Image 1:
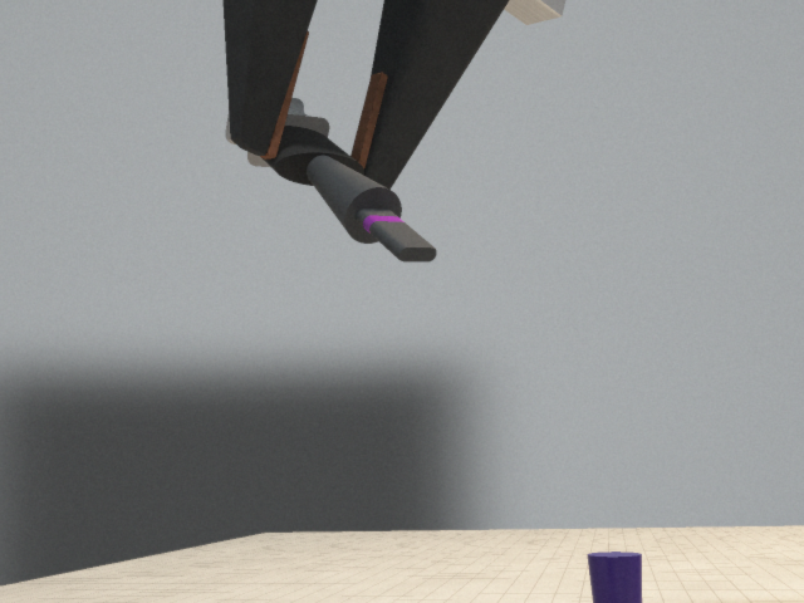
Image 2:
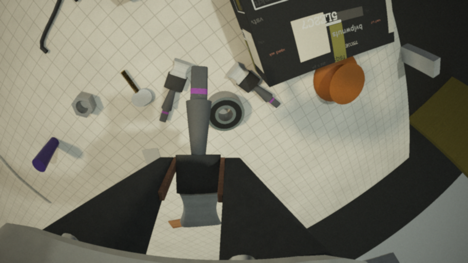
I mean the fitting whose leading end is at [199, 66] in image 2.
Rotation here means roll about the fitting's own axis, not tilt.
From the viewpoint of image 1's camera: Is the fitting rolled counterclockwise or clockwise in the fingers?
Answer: Counterclockwise
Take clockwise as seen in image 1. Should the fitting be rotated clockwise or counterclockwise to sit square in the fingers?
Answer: Clockwise
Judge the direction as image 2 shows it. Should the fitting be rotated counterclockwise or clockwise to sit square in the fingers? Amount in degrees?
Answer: Counterclockwise, 18.1°
